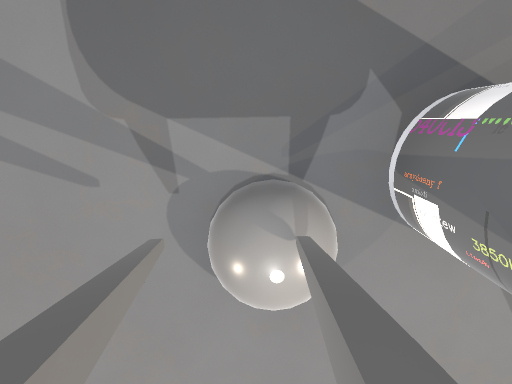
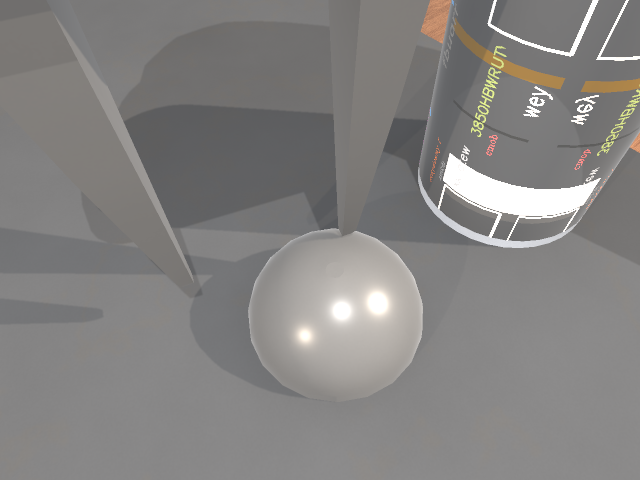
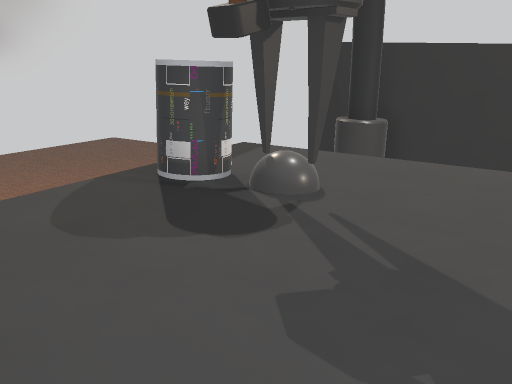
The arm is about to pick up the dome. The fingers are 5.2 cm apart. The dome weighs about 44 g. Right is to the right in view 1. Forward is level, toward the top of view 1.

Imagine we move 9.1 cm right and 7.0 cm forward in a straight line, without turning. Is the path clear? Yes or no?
No
